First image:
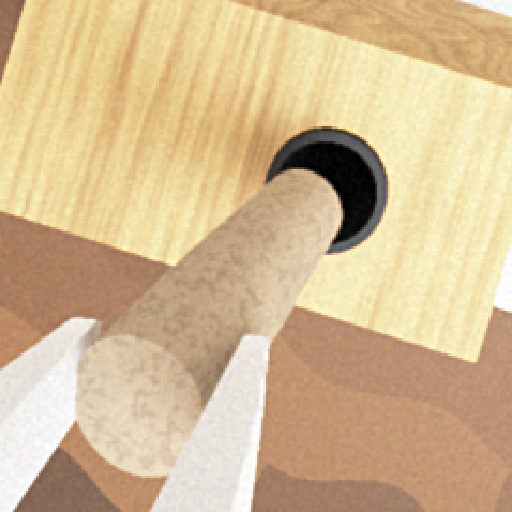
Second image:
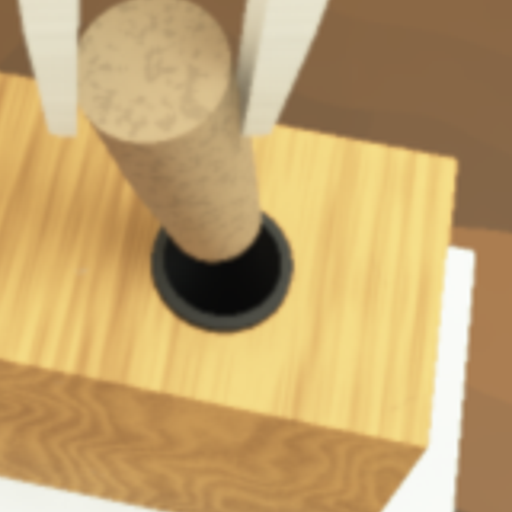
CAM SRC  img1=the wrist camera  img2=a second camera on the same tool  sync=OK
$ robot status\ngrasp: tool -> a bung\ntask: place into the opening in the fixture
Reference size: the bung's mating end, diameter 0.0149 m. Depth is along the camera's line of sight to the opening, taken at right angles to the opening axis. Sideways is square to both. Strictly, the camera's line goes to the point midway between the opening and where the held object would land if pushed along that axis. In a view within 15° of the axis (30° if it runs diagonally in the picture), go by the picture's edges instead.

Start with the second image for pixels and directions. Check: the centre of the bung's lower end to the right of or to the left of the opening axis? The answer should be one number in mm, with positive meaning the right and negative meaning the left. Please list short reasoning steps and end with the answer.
Leading end at (214, 215), opening at (222, 260)
Gap along the axis ≈ 10.8 mm
Pushed straight in, it lands at (207, 251)
Its miss has a component of 16.7 px to the left
Scale that way ≈ 7.57 px/mm
Offset = 16.7 / 7.57 = 2.2 mm
Answer: -2.2
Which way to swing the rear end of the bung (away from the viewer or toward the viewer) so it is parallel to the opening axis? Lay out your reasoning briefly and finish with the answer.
Leading end at (214, 215)
30 mm back along its center line: (176, 127)
If it were straight, that would be at (238, 94)
The difference has a component of 40.5 px toward the viewer
At about 7.98 px/mm, that's 40.5 / 7.98 = 5.1 mm
Its rear end leans asin(5.1 / 30) = 10° that way, so its leading end points away from the viewer
Answer: Away
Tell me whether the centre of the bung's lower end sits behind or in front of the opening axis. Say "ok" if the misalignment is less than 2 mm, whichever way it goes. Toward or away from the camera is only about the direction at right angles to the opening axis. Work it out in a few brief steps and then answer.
The second image: leading end at (214, 215), opening at (222, 260)
The first image: leading end at (302, 208), opening at (325, 192)
Let g be the gap along the axis, d the offset away from the second image's camera, and s the offset to the right in the second image
s ≈ -2.2 mm
In the second image it looks 5.3 mm out along the axis: 0.42 g + 0.91 d + 0.01 s = 5.3
In the first image it looks 3.1 mm out along the axis: 0.36 g - 0.93 d - 0.04 s = 3.1
Solving: g = 10.7 mm, d = 0.9 mm
Answer: ok
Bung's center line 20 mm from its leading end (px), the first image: (242, 280)
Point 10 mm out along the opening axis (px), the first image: (316, 217)
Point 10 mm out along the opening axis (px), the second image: (229, 228)
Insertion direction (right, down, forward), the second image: [-0.02, 0.51, 0.86]
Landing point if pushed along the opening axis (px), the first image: (313, 182)
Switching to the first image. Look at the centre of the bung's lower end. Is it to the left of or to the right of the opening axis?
Left
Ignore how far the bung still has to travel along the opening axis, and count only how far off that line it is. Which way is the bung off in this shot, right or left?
It's off to the left.
